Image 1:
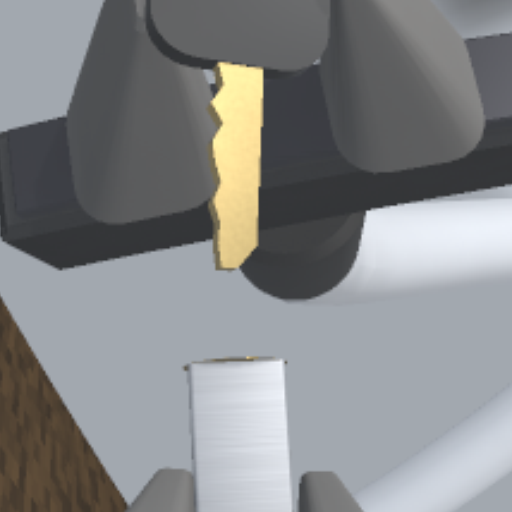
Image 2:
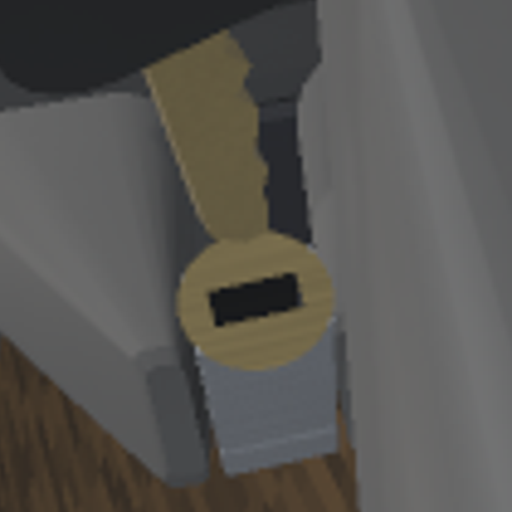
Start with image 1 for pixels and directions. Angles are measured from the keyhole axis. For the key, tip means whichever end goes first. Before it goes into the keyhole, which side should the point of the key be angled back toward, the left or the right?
It should be angled back toward the right.
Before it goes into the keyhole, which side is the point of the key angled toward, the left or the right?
It's angled toward the left.
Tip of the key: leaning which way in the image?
Left
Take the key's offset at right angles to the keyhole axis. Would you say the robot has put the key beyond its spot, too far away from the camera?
No
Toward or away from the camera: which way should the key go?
Away from the camera
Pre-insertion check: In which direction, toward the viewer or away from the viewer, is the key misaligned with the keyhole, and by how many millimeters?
Toward the viewer, 1.5 mm
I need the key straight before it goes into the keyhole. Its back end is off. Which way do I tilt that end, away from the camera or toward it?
Away from the camera.
